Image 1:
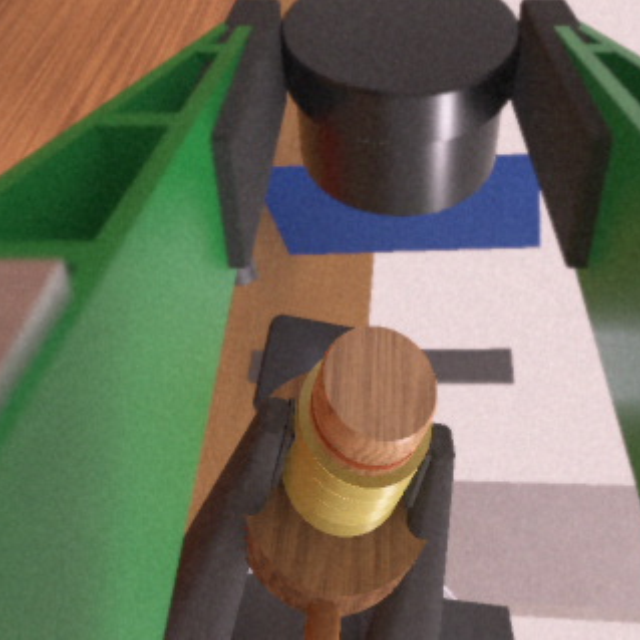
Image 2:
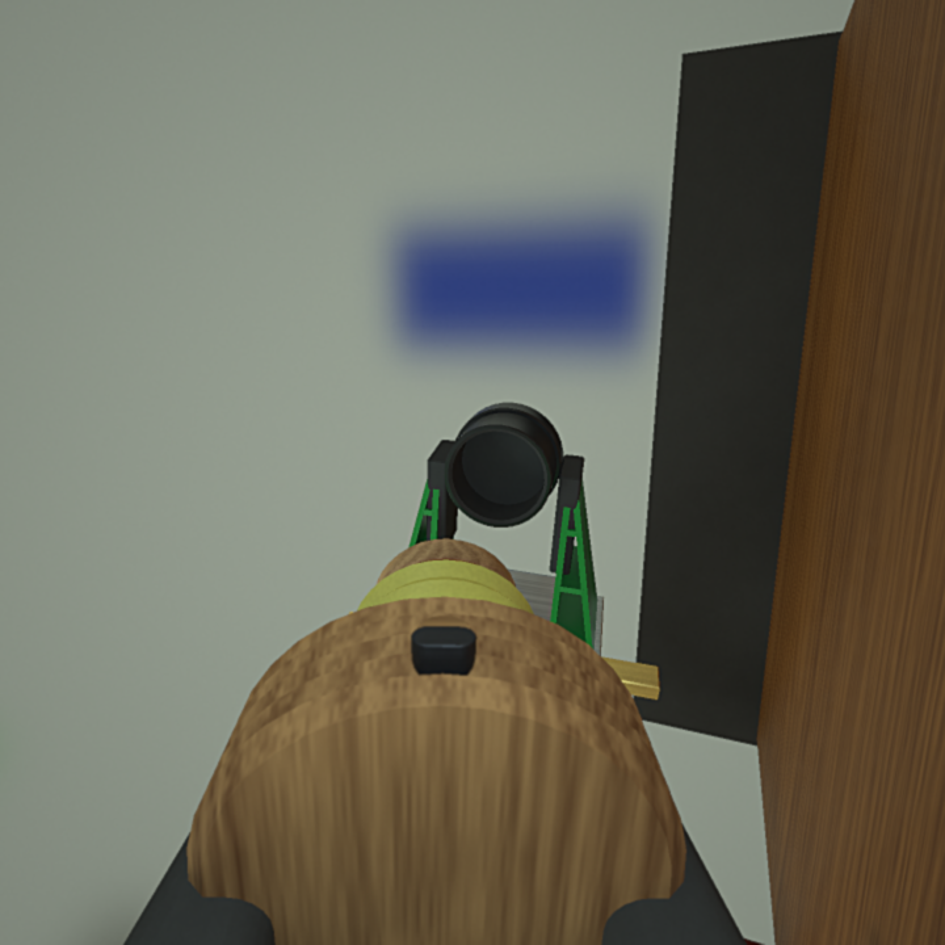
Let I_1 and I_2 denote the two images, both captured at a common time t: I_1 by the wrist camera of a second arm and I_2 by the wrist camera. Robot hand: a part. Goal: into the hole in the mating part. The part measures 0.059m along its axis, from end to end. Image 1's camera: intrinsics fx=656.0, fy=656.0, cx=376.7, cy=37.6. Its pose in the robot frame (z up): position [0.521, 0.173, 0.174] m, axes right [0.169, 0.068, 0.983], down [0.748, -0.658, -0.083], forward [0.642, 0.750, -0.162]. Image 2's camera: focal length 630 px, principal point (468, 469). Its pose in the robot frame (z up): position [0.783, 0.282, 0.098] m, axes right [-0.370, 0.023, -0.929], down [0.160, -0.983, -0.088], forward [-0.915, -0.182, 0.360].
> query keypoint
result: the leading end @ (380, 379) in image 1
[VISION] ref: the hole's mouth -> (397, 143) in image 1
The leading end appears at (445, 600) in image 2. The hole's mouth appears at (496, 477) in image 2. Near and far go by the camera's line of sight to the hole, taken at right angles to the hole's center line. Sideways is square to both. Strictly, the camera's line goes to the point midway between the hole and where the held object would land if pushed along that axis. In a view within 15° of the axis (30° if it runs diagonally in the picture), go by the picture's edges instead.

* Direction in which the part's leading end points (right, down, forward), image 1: [0.24, -0.81, -0.53]
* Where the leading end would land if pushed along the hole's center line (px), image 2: (506, 480)
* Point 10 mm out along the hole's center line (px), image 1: (397, 185)
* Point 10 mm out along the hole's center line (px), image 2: (490, 489)
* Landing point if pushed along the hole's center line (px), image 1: (380, 145)
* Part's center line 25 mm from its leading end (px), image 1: (356, 433)

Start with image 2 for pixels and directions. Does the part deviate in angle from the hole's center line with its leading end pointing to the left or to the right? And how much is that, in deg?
Left, 13°

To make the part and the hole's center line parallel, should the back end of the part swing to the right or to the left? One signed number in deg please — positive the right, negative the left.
-13

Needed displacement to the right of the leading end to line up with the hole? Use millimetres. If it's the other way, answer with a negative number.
-2.9

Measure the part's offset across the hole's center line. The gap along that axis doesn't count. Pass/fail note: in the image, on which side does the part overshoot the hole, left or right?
Right
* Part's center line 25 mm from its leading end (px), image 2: (443, 684)

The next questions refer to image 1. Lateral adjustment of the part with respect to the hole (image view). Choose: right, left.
Right

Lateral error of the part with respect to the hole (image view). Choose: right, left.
Left
